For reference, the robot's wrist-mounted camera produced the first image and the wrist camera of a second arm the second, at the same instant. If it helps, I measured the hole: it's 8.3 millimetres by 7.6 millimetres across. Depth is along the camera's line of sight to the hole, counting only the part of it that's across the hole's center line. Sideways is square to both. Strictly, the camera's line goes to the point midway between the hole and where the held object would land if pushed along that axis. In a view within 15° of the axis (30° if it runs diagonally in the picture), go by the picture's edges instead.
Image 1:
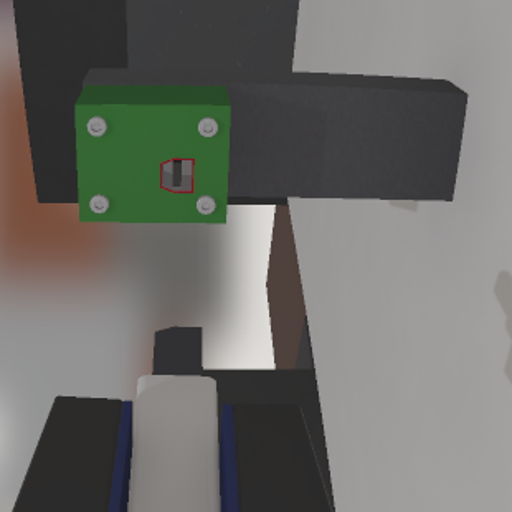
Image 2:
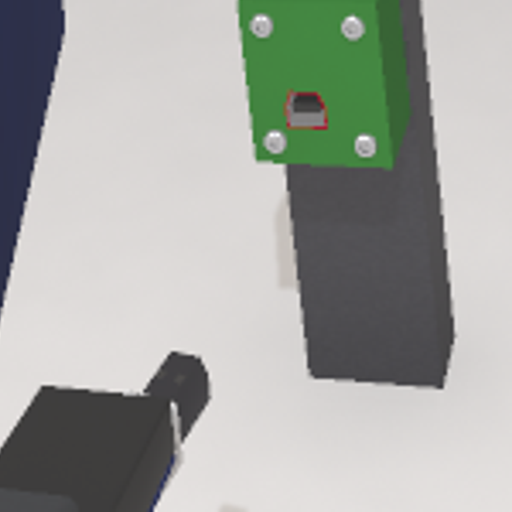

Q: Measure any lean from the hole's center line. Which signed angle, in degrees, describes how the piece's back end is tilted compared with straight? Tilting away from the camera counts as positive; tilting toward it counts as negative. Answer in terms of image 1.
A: +8°

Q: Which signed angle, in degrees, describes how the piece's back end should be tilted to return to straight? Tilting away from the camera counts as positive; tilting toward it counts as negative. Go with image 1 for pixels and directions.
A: -8°

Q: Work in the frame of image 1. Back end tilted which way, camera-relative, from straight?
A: Away from the camera.
